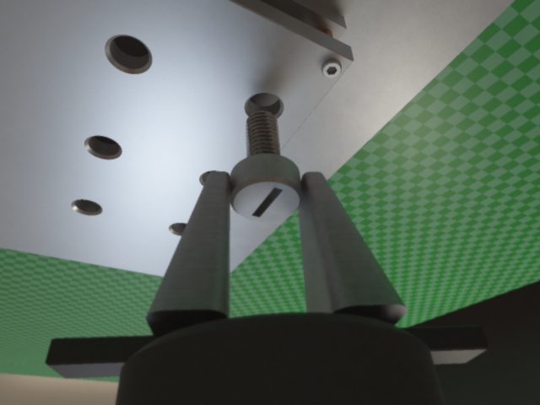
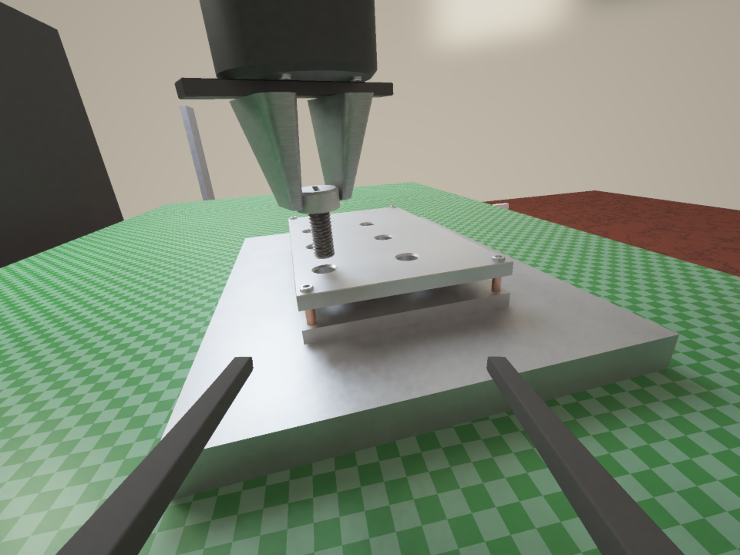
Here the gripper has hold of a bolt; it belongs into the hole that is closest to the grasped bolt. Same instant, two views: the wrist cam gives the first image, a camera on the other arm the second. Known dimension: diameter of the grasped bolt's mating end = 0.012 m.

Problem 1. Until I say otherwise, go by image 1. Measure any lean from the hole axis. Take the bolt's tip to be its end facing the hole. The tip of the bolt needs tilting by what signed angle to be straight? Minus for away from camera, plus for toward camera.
+3°
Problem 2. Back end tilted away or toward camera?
toward
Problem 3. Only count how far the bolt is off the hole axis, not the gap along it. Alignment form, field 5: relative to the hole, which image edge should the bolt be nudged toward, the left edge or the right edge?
Right edge
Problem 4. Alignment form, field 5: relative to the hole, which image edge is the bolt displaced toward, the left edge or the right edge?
Left edge
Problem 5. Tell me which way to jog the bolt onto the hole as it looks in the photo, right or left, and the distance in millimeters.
Right, 1.0 millimeters
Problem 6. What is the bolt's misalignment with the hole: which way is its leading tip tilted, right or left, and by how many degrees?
Left, 2 degrees
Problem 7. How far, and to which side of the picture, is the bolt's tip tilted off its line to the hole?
2° to the left
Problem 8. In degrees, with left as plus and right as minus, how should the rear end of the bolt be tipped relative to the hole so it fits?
+2°
